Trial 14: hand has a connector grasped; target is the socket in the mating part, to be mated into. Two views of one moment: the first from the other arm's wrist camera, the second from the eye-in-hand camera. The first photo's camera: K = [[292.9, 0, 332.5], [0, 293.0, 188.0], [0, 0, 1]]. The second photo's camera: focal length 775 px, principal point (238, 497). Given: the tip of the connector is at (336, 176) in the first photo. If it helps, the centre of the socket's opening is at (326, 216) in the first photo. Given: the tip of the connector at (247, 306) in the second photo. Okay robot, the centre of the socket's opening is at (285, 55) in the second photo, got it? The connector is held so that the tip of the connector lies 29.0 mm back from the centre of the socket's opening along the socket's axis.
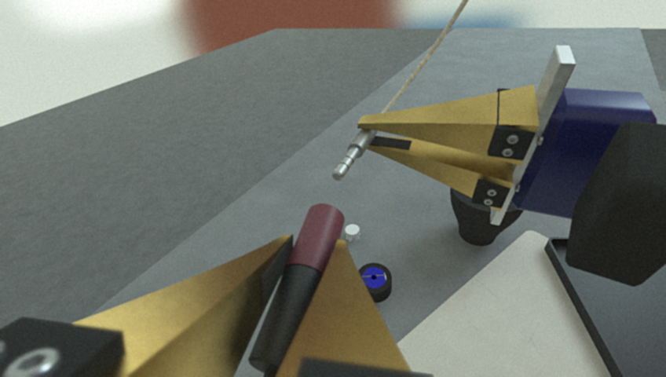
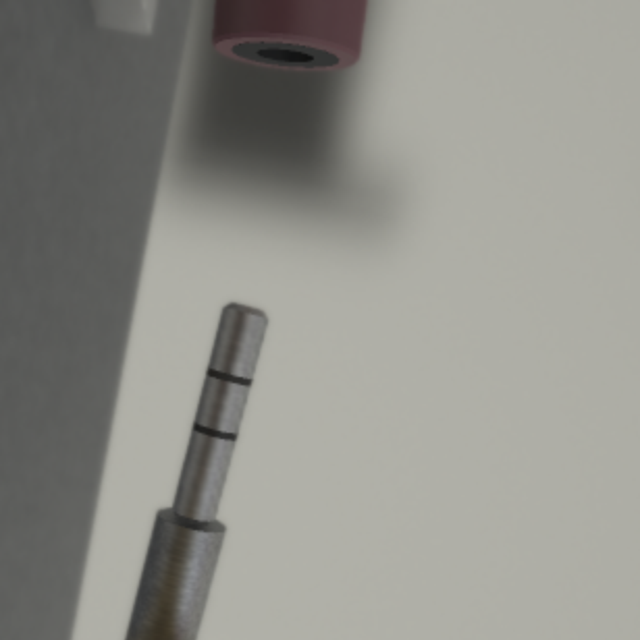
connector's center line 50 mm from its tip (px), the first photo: (365, 137)
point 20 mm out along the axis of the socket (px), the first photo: (336, 186)
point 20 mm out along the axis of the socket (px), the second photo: (265, 235)
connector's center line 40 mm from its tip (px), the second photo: (174, 585)
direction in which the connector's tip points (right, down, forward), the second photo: [0.26, -0.94, -0.21]
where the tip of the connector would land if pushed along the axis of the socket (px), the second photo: (273, 58)
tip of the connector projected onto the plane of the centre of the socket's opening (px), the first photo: (322, 217)

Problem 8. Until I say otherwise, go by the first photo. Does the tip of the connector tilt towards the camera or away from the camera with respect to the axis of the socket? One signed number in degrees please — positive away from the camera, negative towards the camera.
-5

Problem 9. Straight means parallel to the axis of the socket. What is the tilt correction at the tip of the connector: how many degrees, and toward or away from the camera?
5° away from the camera

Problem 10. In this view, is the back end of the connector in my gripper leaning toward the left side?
No

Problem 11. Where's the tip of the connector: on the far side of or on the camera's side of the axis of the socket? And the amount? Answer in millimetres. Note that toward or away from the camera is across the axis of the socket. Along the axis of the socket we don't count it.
far side, 2.2 mm

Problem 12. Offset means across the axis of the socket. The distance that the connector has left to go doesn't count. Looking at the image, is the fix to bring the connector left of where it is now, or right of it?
The fix is to bring it right.
